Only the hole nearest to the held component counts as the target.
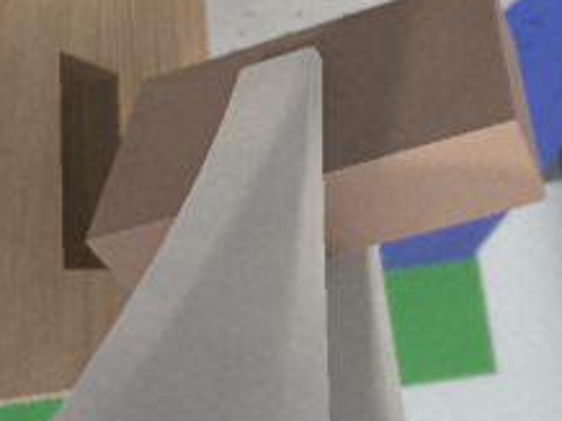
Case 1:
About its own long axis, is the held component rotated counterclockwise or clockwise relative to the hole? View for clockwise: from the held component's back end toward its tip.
Clockwise

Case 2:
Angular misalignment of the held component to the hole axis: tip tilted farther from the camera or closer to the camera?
Closer

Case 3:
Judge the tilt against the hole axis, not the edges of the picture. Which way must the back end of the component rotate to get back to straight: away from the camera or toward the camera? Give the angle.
Toward the camera, 16°

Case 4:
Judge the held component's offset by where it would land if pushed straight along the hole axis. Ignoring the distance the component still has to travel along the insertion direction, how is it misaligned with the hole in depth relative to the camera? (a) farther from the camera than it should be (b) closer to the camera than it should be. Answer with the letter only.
b

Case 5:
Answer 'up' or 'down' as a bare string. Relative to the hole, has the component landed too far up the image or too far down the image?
down

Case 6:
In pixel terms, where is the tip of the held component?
x=139, y=185

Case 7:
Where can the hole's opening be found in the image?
x=100, y=161

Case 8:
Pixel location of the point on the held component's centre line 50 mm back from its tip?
x=411, y=105

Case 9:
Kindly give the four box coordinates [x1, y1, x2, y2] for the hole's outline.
[59, 51, 140, 270]

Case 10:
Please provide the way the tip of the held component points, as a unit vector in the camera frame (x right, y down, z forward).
[-0.93, 0.29, 0.21]

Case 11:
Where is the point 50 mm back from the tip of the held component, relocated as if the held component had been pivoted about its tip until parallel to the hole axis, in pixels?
x=380, y=112

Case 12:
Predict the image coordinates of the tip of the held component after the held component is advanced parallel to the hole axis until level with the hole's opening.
x=93, y=199
